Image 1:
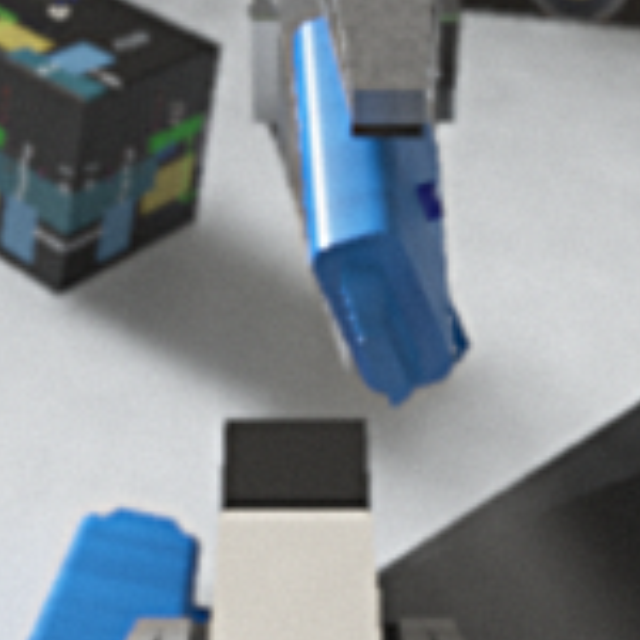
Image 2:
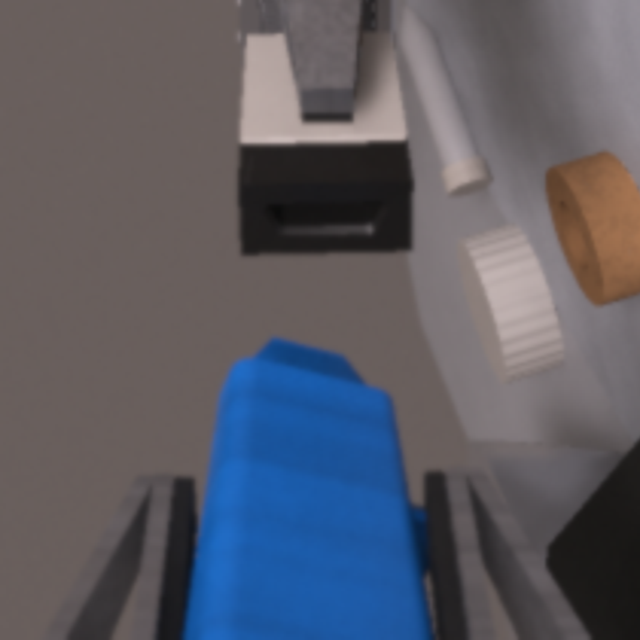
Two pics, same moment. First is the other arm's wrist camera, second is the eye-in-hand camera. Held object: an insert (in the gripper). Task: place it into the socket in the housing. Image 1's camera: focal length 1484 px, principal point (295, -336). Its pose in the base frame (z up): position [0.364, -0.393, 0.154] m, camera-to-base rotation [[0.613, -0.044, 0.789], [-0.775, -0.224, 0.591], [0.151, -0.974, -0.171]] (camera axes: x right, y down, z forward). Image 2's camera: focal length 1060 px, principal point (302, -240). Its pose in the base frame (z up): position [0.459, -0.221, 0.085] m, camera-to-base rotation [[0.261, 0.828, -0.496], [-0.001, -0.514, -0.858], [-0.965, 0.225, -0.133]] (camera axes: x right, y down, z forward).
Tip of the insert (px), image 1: (387, 370)
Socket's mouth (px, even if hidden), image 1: (295, 519)
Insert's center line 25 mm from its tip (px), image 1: (371, 152)
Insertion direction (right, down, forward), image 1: [0.00, 0.36, -0.93]
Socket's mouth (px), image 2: (326, 218)
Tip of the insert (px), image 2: (305, 352)
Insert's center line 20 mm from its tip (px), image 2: (309, 559)
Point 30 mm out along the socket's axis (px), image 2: (338, 491)
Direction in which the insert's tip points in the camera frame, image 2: [-0.01, -0.34, 0.94]
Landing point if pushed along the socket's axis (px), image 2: (304, 269)
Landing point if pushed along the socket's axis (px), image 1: (396, 493)
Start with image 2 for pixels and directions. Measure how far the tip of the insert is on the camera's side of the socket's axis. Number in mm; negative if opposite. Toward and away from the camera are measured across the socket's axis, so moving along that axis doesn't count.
-7.0
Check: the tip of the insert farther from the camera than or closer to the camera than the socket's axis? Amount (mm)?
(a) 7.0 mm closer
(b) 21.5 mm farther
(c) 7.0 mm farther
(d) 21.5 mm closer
c
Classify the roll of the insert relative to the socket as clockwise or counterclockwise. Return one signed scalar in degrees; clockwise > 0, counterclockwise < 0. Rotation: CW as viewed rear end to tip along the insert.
21
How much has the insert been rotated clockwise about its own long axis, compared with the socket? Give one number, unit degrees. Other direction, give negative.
21
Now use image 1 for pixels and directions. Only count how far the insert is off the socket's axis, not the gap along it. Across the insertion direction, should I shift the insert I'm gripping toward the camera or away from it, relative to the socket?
I should shift it away from the camera.
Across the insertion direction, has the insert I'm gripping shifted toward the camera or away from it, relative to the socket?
It has shifted toward the camera.
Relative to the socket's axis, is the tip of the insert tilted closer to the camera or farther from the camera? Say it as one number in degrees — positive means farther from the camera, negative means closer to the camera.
0
